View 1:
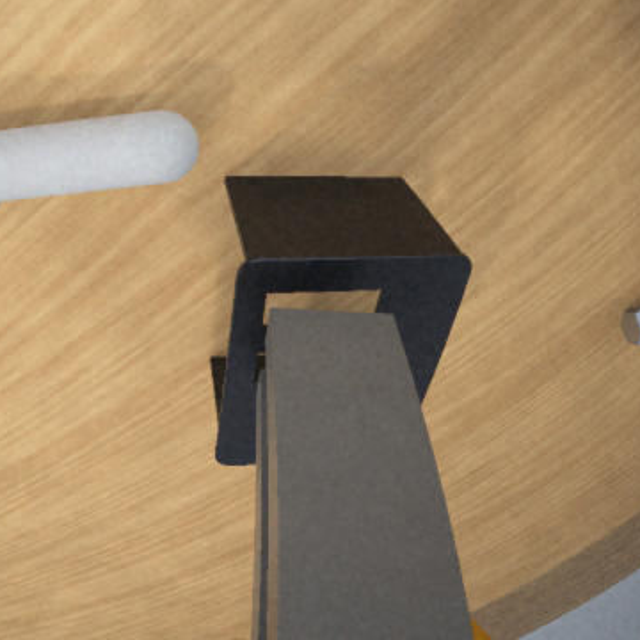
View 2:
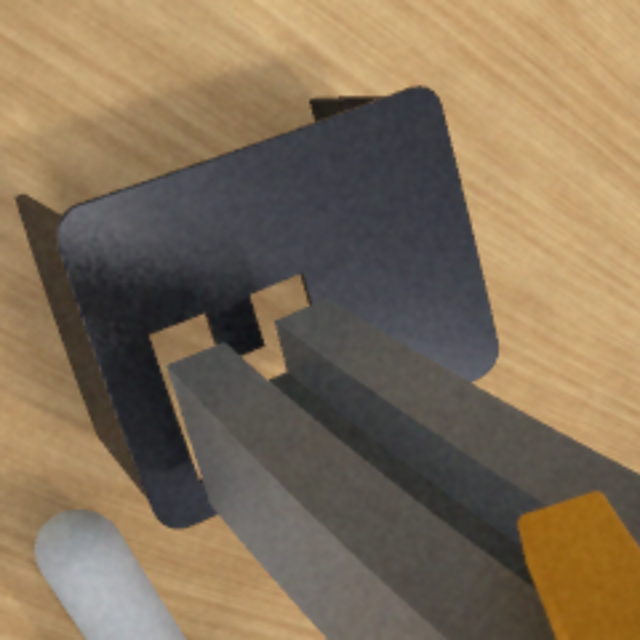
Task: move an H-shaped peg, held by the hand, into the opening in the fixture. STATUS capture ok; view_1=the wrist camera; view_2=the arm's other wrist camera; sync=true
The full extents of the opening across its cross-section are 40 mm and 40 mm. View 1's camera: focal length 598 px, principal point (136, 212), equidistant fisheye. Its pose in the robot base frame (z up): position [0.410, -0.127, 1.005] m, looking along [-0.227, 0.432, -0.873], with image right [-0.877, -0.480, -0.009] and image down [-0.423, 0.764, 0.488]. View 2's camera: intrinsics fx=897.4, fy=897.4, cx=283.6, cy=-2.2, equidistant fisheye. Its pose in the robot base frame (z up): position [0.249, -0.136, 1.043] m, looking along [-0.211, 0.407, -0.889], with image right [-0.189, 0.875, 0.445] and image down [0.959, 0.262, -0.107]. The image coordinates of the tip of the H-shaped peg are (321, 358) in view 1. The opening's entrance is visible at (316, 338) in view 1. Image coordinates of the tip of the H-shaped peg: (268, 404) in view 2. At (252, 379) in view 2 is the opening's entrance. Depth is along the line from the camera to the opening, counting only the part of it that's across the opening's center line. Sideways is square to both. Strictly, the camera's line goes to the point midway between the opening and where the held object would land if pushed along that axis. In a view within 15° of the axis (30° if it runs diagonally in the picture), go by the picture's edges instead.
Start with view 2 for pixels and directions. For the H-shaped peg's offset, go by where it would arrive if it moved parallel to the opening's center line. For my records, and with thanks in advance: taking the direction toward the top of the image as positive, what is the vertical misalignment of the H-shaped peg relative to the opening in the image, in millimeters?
-2.2 mm
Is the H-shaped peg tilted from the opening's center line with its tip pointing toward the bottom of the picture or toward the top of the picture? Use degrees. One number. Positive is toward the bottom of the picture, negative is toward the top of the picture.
-8
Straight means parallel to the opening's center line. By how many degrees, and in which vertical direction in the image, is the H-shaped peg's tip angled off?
8° up
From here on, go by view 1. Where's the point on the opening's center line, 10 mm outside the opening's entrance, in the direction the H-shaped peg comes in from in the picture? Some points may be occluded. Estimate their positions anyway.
(323, 358)
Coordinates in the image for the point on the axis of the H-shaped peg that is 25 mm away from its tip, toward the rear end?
(329, 414)
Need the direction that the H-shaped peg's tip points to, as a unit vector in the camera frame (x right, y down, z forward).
[0.15, -0.47, 0.87]
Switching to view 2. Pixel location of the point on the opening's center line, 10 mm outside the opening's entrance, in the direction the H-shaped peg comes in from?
(270, 391)
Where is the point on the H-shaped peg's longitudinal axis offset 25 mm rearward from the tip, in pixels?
(325, 454)
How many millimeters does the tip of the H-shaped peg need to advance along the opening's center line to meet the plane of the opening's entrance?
12.4 mm
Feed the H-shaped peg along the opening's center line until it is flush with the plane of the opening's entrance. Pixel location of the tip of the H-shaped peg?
(245, 389)
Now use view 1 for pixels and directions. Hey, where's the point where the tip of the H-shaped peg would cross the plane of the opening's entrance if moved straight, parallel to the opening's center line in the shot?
(313, 333)
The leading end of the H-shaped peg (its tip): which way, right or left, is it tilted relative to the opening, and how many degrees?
Right, 7°
